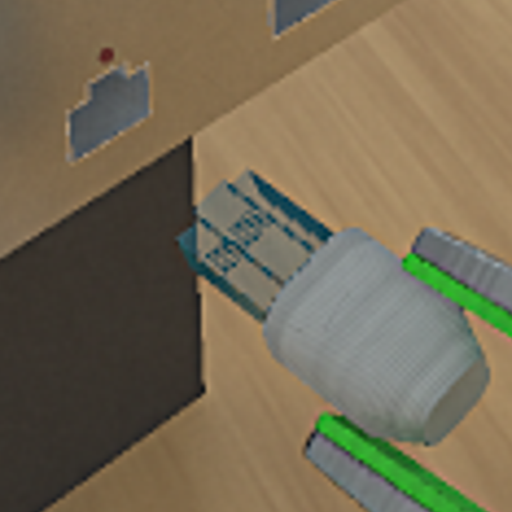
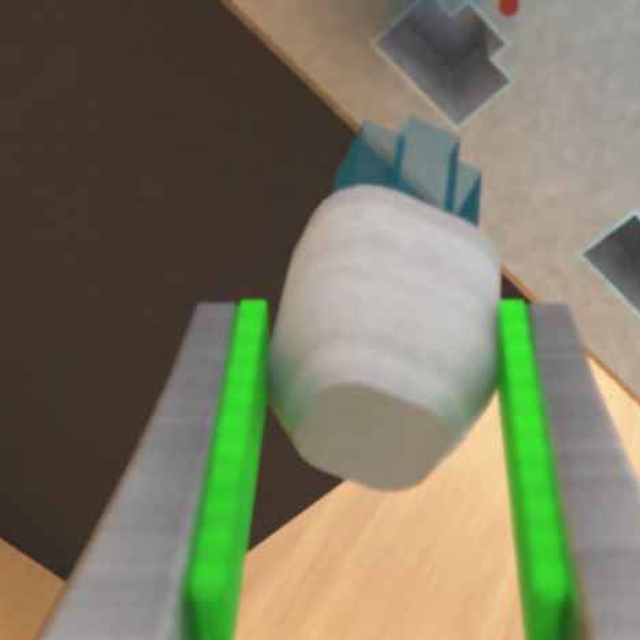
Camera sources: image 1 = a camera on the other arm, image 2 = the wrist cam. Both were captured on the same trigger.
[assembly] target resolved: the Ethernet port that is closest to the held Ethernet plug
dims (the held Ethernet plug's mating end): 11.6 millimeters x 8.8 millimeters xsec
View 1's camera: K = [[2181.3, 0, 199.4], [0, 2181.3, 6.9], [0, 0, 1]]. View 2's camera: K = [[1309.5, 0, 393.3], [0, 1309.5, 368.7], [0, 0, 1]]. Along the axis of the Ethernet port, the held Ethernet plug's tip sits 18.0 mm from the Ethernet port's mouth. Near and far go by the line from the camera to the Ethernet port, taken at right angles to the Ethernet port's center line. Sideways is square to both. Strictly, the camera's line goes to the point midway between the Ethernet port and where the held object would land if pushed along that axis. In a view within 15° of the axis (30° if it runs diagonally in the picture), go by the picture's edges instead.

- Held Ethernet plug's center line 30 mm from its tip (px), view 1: [416, 371]
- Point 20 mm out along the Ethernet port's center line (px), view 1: [229, 191]
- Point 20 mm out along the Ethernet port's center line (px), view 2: [450, 148]
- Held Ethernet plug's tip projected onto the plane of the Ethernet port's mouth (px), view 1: [111, 146]
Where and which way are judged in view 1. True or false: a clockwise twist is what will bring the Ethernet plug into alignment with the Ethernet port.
True
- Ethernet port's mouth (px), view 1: [109, 113]
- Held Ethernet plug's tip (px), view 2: [408, 171]
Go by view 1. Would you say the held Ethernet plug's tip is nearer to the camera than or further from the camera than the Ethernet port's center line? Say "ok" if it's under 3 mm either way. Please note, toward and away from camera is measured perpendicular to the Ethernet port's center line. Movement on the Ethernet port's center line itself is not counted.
Further
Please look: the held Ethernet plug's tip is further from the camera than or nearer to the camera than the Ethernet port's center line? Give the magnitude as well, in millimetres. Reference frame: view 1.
Further, 4 mm
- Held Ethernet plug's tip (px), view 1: [217, 216]
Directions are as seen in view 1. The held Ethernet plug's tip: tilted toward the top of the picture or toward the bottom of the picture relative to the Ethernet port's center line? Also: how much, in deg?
Up, 4°
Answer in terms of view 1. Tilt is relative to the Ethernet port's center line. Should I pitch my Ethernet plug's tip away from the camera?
Yes.
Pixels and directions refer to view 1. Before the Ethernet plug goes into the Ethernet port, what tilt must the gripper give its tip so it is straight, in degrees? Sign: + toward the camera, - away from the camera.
-6°
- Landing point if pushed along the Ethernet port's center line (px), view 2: [407, 92]
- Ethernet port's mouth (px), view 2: [443, 62]
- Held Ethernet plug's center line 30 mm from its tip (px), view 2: [378, 386]
